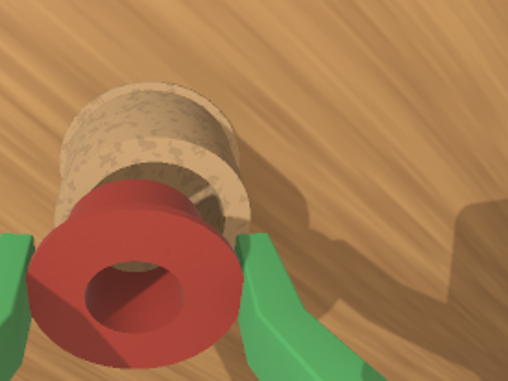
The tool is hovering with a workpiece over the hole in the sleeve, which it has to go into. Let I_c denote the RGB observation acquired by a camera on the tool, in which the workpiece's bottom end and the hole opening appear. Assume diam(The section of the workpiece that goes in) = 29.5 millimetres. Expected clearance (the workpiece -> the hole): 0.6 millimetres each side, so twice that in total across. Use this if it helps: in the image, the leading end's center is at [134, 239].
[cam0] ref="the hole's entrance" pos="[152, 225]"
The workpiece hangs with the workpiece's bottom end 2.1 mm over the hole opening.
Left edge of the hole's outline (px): [80, 226]
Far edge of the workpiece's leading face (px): [136, 291]
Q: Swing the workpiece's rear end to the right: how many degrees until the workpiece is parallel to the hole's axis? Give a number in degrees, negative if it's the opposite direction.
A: 0
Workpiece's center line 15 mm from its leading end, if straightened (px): [134, 285]
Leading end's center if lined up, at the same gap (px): [153, 231]
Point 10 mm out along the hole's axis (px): [154, 253]
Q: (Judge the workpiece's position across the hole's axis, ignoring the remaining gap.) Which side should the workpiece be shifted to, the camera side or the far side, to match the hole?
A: The camera side, 2.0 mm.
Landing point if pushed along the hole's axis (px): [134, 233]
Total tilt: 0°
